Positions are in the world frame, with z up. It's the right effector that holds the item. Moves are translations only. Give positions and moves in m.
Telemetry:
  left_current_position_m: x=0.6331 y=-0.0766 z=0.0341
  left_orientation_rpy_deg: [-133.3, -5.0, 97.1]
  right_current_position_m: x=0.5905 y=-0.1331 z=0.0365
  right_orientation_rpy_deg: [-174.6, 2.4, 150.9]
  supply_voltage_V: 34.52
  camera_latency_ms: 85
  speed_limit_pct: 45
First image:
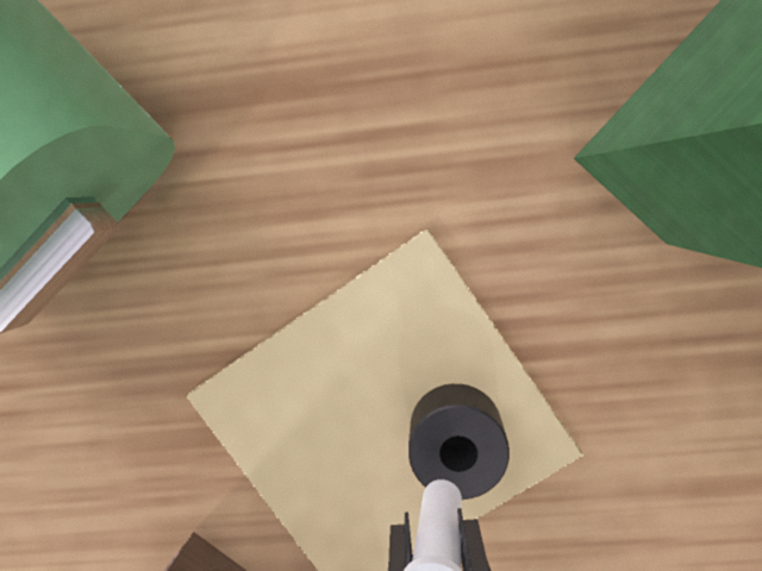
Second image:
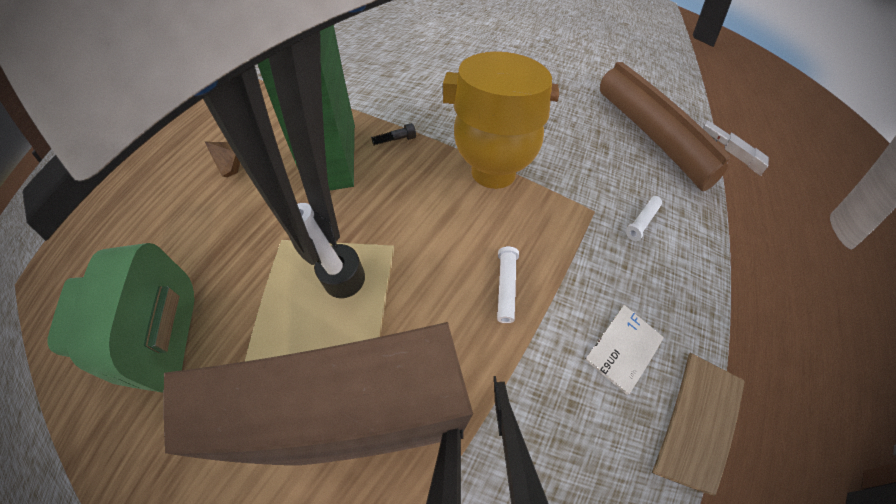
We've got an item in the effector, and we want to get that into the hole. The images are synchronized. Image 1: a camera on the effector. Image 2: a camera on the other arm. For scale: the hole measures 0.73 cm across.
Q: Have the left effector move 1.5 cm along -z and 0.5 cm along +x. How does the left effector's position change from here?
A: x=0.0050 y=0.0000 z=-0.0150

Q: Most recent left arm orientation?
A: [-133.3, -5.0, 97.1]
